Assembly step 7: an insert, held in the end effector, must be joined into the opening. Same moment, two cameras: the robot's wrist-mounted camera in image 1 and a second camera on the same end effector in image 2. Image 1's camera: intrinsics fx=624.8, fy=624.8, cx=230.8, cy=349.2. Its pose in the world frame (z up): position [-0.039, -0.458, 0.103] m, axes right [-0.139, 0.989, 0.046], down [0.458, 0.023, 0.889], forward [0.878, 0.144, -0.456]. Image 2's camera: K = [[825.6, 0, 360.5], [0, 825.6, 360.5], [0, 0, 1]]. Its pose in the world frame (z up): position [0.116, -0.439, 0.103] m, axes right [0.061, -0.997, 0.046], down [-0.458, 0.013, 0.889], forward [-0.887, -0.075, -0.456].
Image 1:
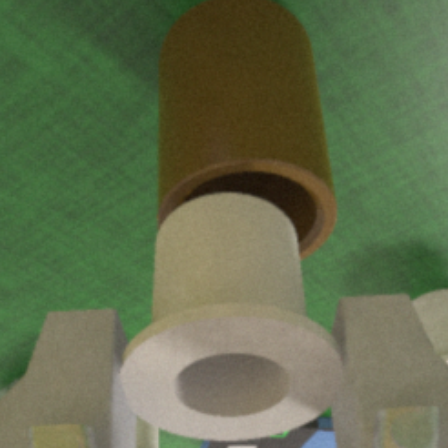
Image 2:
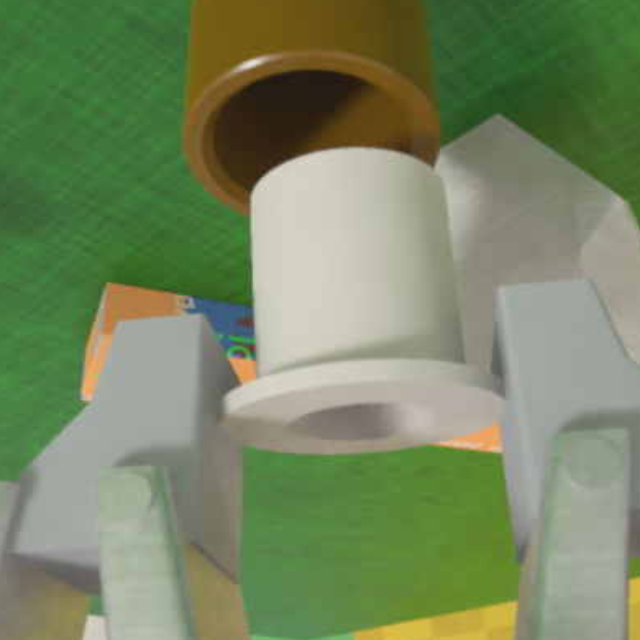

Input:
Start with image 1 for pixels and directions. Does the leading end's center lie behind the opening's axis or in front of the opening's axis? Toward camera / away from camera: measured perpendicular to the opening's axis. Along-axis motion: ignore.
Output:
In front

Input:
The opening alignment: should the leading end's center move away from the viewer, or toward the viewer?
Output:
Away

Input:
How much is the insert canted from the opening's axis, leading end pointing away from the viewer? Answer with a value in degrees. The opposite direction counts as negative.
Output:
9

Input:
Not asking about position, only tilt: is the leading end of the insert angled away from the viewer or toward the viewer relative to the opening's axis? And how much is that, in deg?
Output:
Away, 9°
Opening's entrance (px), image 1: (247, 225)
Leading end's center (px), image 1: (226, 248)
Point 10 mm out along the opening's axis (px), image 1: (251, 276)
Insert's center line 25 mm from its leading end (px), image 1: (232, 381)
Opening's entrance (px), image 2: (313, 153)
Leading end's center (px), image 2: (348, 202)
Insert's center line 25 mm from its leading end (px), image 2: (363, 414)
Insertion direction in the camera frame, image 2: [-0.05, -0.89, 0.46]
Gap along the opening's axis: 5.9 mm
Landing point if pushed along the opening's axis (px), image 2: (346, 162)
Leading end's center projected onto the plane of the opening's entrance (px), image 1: (225, 219)
